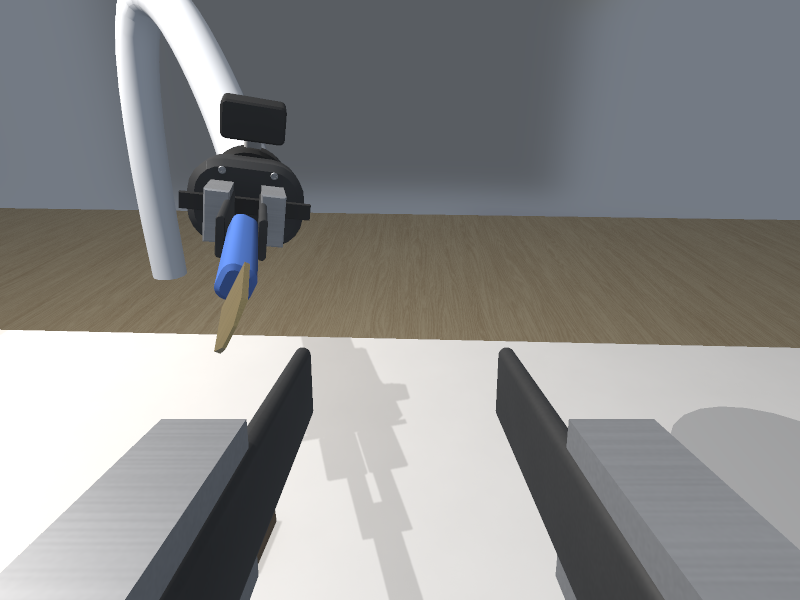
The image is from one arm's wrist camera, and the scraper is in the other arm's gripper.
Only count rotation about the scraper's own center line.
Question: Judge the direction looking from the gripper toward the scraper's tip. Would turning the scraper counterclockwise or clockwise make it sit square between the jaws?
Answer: clockwise
